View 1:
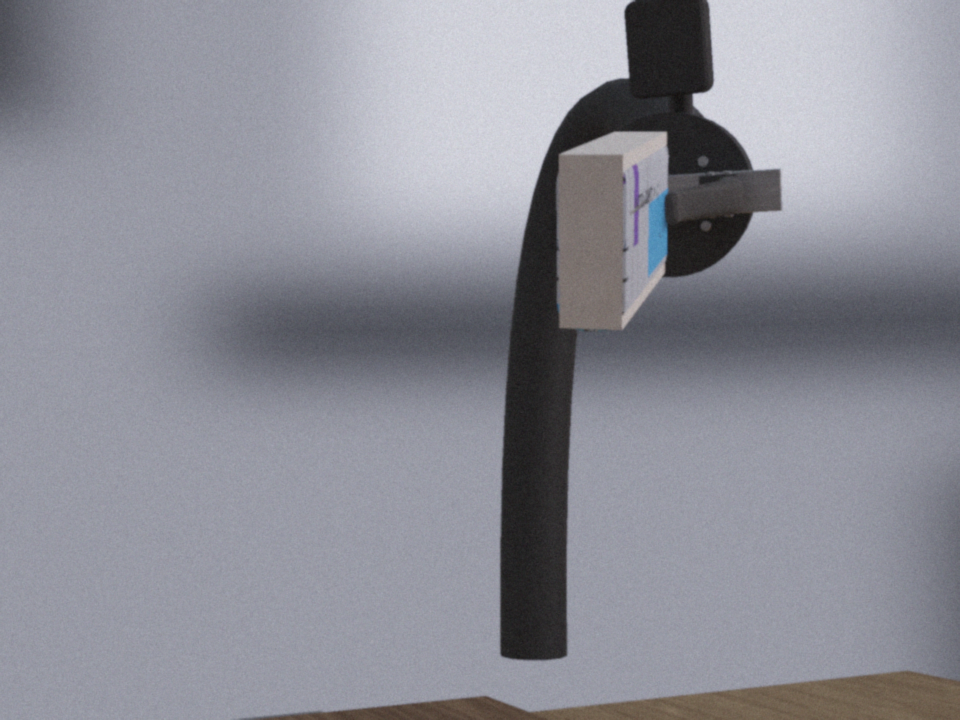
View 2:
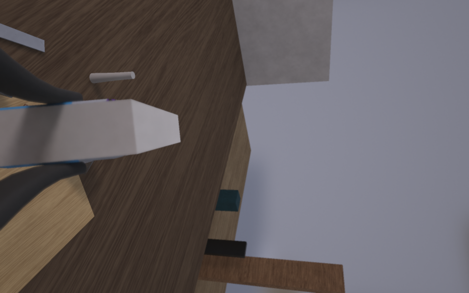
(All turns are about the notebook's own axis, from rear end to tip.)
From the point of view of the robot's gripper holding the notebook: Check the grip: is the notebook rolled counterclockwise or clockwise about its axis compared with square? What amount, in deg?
counterclockwise, 4.0°

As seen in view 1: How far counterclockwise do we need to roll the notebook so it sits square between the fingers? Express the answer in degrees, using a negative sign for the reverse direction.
4.0

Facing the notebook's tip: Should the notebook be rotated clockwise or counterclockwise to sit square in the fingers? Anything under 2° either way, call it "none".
counterclockwise

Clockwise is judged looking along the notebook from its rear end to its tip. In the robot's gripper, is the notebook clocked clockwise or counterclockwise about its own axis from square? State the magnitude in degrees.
counterclockwise, 4.0°

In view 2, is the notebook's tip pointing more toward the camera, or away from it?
away
